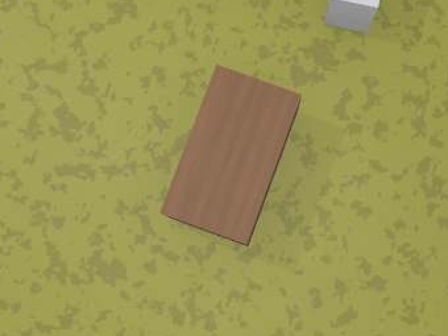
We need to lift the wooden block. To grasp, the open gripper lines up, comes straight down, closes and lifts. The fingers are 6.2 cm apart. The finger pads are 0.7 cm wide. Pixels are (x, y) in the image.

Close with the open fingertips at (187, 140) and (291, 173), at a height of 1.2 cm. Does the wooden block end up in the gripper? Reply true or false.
true
